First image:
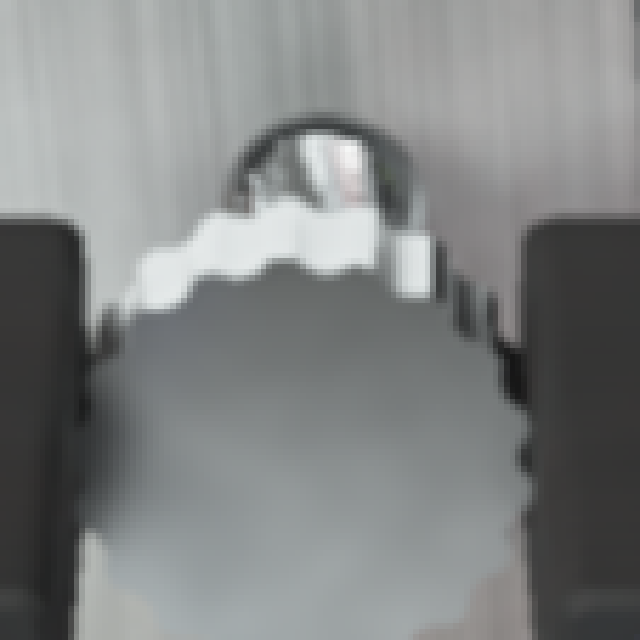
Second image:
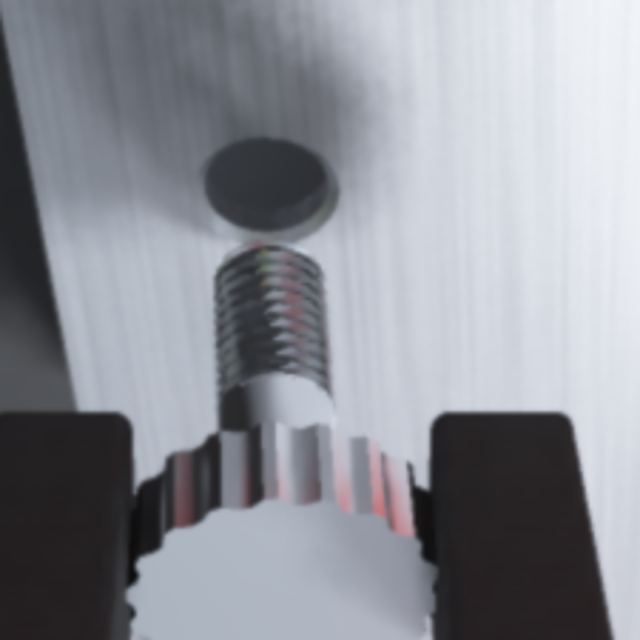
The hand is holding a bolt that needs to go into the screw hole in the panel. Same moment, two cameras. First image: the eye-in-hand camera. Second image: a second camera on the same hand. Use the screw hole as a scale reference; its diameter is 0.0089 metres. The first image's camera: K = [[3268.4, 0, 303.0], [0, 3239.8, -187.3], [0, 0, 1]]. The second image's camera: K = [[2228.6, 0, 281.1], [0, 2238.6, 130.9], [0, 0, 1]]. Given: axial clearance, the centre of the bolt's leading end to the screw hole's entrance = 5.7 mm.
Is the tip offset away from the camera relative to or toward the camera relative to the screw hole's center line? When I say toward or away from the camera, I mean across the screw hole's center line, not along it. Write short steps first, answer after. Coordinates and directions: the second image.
The second image: tip at (269, 276), screw hole at (266, 192)
The first image: tip at (321, 205), screw hole at (324, 205)
Let g be the gap along the axis, d the offset away from the second image's camera, and s the offset to the right in the second image
s ≈ 0.2 mm
In the second image it looks 5.8 mm out along the axis: 0.66 g + 0.75 d = 5.8
In the first image it looks 0.0 mm out along the axis: 0.43 g - 0.9 d - 0.02 s = 0.0
Solving: g = 5.7 mm, d = 2.7 mm
=> away
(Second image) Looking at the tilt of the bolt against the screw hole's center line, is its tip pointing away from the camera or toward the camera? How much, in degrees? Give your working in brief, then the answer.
If it were straight, the bolt would be seen about 43° from end-on
It's seen about 45° from end-on
Its rear end leans 45 - 43 = 2° away from the camera, so its tip points toward the camera
=> toward, 2°
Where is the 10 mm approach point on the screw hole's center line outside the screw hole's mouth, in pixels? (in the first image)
(326, 295)
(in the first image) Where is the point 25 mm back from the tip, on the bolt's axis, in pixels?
(302, 442)
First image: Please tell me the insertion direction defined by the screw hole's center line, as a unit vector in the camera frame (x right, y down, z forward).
[0.00, -0.32, 0.95]
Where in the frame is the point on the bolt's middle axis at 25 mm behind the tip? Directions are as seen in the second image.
(282, 568)
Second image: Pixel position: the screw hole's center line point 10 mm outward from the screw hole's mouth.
(265, 290)
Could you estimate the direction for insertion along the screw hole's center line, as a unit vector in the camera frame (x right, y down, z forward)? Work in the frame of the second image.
[0.00, -0.64, 0.77]
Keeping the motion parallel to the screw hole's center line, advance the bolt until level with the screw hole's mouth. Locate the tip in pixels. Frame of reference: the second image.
(269, 221)
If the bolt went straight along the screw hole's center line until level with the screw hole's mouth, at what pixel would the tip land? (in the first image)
(320, 156)
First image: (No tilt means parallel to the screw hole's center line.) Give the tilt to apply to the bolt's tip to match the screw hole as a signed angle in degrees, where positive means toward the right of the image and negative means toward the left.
-2°
